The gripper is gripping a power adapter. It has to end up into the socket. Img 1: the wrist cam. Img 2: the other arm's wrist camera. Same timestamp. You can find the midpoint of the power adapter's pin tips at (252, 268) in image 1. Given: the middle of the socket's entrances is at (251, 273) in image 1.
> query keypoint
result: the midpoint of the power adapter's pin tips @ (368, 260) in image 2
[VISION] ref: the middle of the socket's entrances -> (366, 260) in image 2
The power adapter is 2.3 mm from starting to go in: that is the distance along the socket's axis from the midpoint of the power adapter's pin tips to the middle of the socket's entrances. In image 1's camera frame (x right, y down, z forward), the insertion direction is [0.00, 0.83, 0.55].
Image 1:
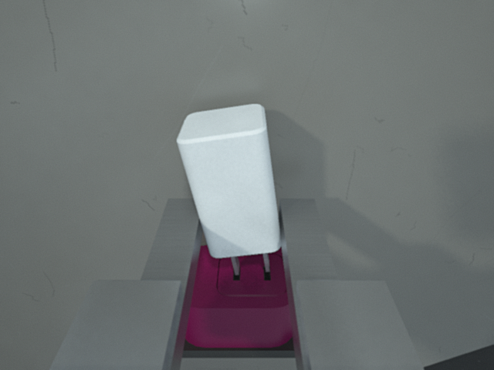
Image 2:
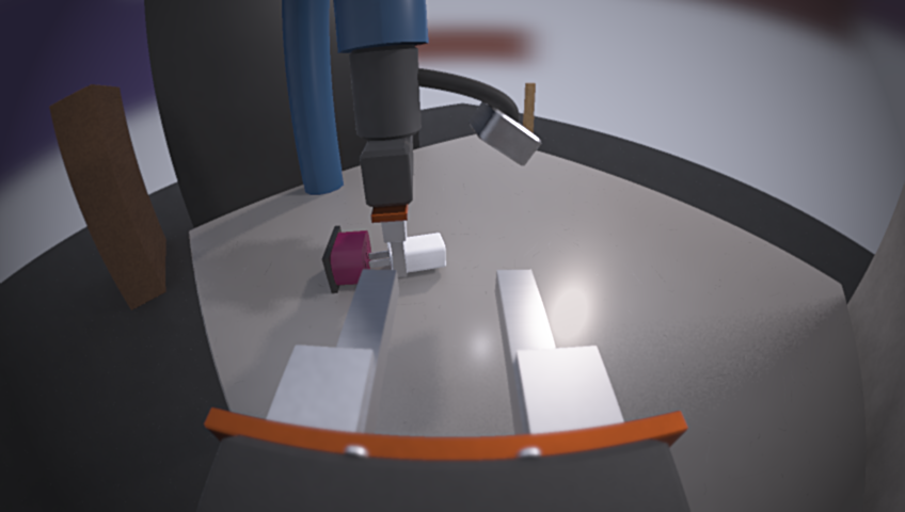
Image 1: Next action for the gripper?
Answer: Tilt the power adapter's tail end 9° to the right, pivoting on its tip. Shift the power adapter 0.7 mm toward the viewer. Then push it straight in.
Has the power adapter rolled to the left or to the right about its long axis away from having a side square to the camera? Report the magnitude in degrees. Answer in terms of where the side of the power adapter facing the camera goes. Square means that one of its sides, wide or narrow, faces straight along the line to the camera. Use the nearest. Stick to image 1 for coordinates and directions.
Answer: 8° left
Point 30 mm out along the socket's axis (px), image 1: (252, 217)
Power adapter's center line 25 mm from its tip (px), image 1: (243, 222)
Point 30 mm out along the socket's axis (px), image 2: (400, 257)
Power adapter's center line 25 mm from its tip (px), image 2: (396, 256)
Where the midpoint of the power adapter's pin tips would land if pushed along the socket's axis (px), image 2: (366, 260)
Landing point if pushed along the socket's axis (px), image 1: (252, 271)
